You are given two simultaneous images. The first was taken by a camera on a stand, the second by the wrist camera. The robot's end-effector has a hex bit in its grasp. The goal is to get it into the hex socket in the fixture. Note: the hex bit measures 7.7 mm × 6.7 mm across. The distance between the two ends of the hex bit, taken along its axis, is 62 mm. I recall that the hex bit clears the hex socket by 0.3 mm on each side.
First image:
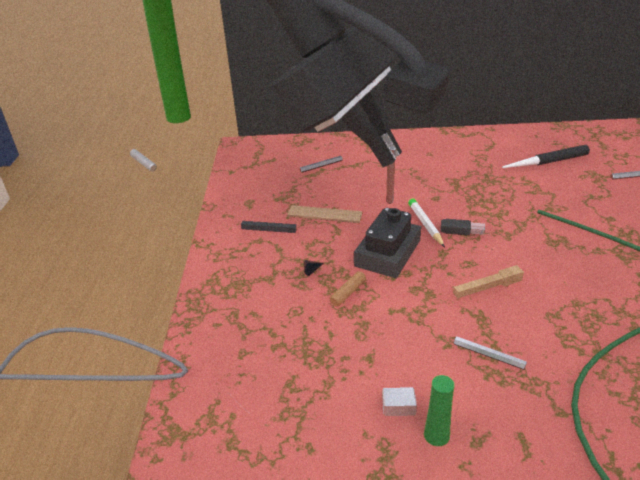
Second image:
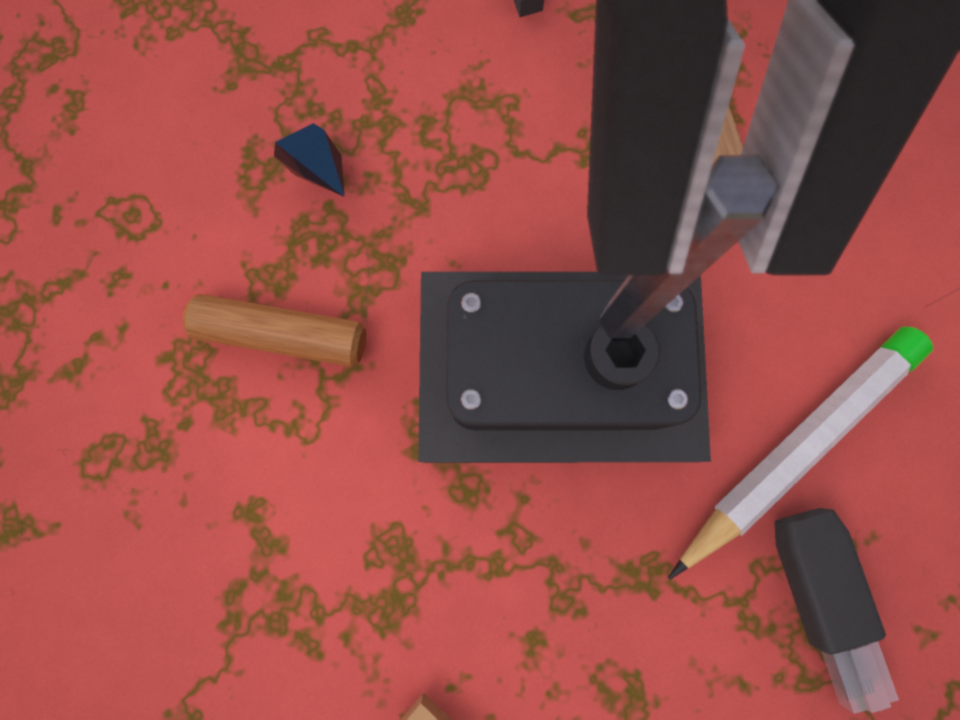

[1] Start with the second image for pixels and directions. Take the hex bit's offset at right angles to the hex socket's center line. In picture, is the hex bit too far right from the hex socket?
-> No
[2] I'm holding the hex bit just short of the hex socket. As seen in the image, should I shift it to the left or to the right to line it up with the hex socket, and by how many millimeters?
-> To the right, 4 mm
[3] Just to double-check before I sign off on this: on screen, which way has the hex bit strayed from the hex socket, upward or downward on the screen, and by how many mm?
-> Upward, 3 mm
